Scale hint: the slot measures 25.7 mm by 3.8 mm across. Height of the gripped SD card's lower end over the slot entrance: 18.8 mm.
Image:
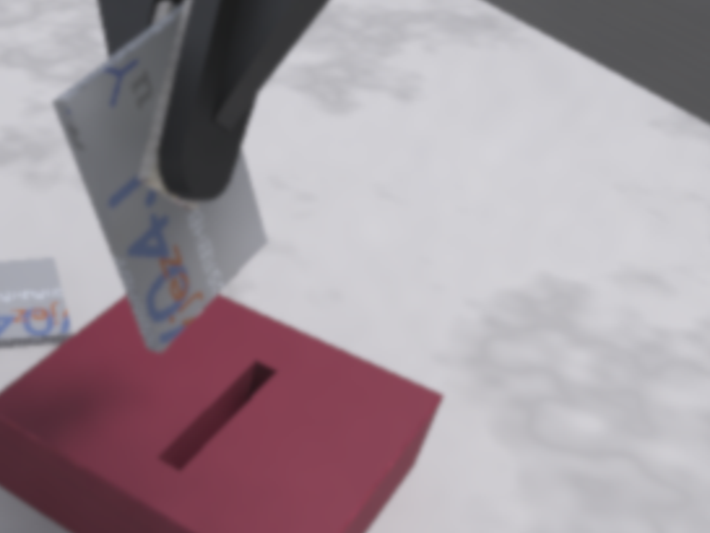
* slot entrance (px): [220, 412]
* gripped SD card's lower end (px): [210, 294]
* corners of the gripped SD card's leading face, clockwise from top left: [254, 242], [268, 243], [161, 353], [148, 351]
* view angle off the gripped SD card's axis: 60°
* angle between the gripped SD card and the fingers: 50°
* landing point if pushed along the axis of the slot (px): [194, 403]
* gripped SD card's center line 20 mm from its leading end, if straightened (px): [233, 147]

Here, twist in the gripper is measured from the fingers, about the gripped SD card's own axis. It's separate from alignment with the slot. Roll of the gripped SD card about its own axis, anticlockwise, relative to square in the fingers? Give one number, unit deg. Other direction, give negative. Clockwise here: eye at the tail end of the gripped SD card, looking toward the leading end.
0

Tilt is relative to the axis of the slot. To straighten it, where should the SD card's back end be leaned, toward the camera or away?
It should be leaned toward the camera.

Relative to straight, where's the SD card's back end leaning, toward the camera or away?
It's leaning away from the camera.

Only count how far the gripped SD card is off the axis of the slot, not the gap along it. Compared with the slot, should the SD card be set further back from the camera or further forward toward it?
Further forward

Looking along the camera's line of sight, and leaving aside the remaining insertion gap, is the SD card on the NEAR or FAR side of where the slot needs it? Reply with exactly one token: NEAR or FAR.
FAR

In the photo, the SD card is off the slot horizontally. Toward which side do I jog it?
The right side

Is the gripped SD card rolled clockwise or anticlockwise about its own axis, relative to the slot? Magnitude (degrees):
2° clockwise
